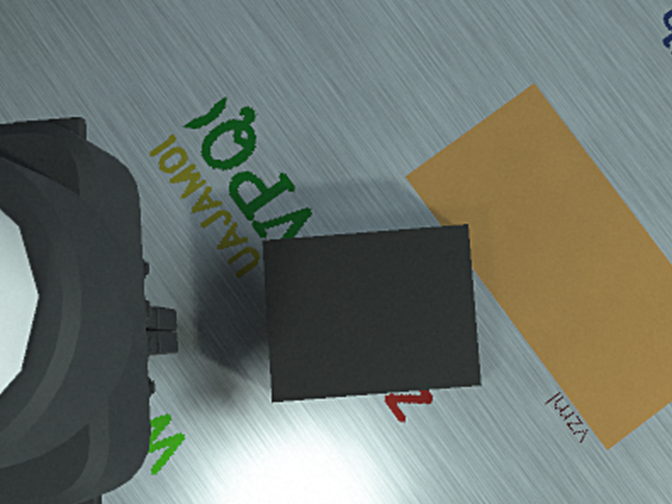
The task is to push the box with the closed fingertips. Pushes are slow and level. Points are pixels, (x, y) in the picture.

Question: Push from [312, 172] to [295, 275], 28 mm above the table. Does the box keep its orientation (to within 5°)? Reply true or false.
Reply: false
